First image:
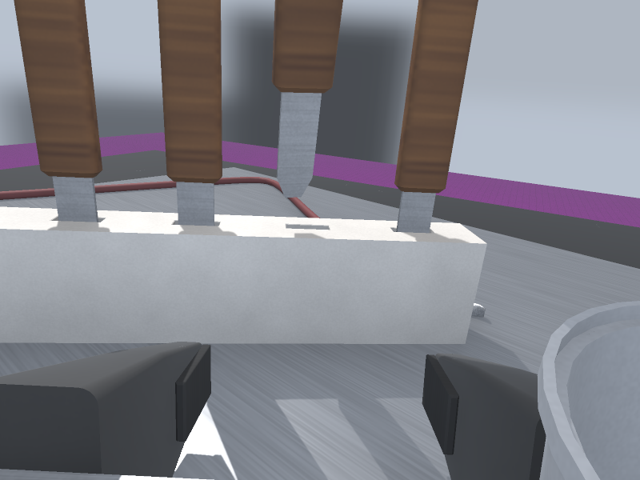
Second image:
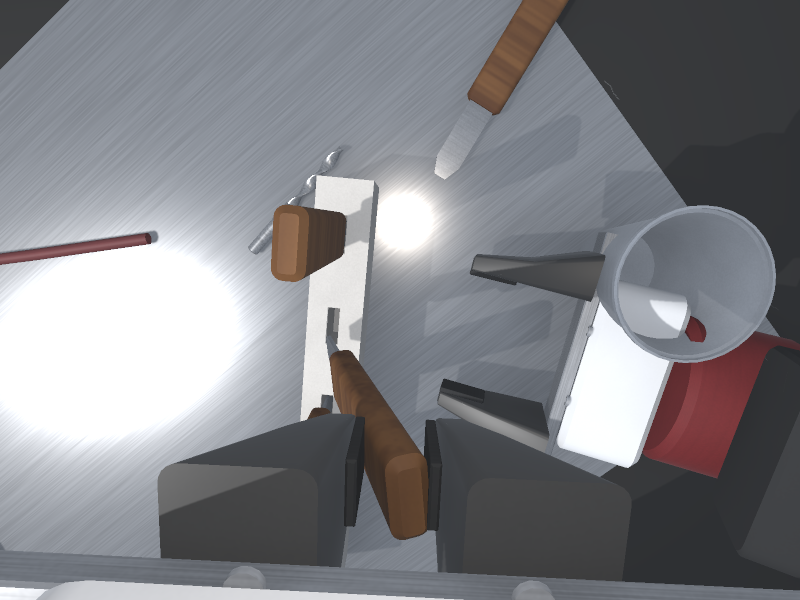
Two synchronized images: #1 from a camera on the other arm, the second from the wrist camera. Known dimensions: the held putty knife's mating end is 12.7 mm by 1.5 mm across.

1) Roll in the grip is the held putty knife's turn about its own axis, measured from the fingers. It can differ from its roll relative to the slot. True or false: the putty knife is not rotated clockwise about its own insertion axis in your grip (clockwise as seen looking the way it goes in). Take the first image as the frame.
True
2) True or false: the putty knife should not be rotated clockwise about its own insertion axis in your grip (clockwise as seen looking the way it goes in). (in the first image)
False
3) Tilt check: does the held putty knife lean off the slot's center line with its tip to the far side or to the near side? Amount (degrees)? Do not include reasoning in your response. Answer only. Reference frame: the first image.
17° to the far side
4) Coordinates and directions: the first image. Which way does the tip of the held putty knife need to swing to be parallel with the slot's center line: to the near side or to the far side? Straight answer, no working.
Near side
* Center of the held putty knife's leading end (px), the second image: (327, 345)
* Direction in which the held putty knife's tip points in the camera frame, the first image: [-0.10, 0.79, 0.60]
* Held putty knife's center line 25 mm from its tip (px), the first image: (298, 131)
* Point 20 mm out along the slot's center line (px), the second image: (325, 336)
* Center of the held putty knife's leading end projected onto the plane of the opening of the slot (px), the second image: (331, 339)
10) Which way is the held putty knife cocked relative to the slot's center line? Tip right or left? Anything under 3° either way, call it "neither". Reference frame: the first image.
neither
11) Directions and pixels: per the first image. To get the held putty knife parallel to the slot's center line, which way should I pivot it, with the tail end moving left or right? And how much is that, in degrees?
2° left
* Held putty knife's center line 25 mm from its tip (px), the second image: (336, 362)
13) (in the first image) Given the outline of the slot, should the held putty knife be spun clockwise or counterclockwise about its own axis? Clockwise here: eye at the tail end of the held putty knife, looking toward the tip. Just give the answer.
Clockwise
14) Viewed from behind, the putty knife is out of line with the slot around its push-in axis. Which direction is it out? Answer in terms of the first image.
Counterclockwise
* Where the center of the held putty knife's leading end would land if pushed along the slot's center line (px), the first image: (291, 226)
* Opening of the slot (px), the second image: (332, 325)
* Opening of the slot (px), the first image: (307, 226)
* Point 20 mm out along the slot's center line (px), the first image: (311, 173)
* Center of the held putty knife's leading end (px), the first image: (292, 196)
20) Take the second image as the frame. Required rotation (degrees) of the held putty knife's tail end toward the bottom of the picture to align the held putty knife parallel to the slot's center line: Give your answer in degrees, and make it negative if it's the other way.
-1
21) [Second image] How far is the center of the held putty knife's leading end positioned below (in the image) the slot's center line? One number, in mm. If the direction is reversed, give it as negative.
6.1
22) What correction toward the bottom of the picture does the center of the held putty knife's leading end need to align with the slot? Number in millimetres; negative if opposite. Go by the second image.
-6.1
